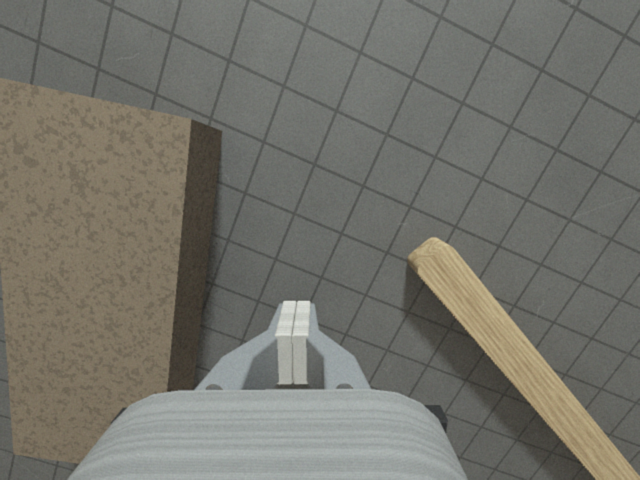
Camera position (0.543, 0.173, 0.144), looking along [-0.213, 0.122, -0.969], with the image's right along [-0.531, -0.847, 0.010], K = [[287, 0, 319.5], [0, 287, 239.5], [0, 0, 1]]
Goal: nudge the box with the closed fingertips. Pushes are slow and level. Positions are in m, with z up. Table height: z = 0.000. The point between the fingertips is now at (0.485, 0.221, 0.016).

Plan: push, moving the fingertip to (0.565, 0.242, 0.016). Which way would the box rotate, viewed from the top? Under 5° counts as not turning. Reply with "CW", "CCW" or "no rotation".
CCW

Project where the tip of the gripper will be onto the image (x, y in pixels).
(159, 207)

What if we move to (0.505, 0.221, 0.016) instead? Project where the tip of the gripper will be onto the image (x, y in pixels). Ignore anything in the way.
(274, 290)
